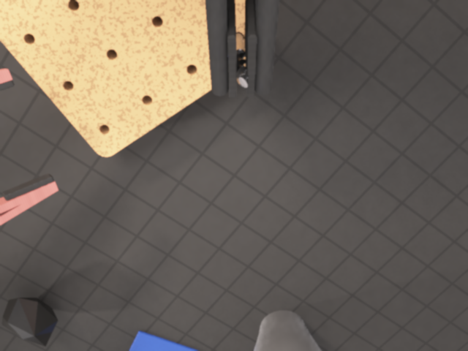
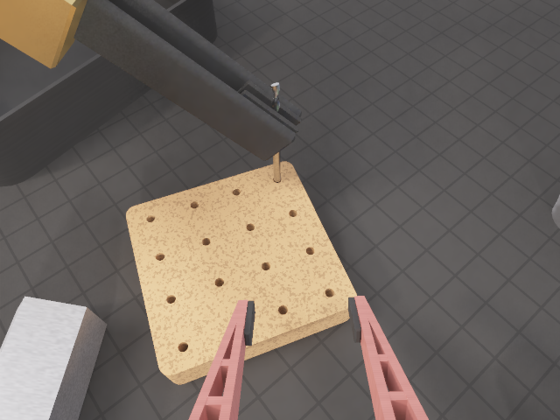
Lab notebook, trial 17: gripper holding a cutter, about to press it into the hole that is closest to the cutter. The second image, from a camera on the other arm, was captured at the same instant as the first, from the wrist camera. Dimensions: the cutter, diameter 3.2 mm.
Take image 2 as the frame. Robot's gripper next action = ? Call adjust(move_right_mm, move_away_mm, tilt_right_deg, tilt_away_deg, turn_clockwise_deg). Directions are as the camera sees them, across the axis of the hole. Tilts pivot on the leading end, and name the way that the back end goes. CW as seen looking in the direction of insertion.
adjust(0.1, 0.2, 0, 0, 0)
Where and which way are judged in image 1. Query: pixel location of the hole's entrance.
(238, 37)
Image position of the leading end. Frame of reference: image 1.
(238, 37)
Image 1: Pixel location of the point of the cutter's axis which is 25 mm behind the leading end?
(240, 54)
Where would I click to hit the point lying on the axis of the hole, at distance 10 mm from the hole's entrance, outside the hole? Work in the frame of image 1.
(239, 43)
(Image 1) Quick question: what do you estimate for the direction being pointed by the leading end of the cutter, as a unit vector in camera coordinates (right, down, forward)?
[-0.01, -0.43, 0.90]
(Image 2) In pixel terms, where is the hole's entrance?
(277, 179)
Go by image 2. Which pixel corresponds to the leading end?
(277, 179)
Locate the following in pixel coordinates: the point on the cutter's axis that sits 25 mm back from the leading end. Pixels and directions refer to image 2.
(276, 143)
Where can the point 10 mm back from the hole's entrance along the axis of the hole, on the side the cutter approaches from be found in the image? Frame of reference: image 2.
(277, 166)
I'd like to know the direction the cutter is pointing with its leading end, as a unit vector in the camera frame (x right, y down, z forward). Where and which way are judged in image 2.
[0.00, 0.52, 0.85]
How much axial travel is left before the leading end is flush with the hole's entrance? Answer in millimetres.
0.2 mm
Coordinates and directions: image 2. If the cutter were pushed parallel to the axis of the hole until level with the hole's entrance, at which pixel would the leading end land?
(277, 179)
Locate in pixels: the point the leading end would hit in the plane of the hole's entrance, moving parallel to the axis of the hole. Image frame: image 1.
(238, 37)
